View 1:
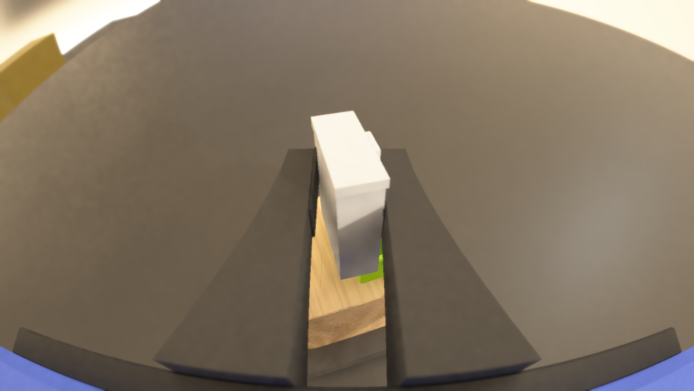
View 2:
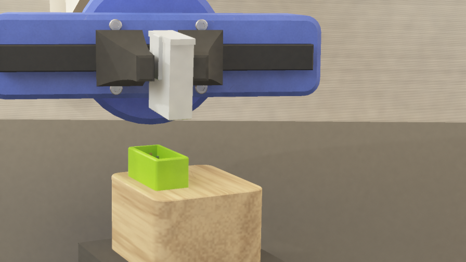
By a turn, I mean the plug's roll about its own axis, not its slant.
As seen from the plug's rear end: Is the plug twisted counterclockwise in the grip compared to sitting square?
Yes

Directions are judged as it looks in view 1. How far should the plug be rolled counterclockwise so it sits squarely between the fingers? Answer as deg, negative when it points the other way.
-14

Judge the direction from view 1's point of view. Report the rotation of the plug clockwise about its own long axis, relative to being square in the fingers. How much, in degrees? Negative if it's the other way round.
-14
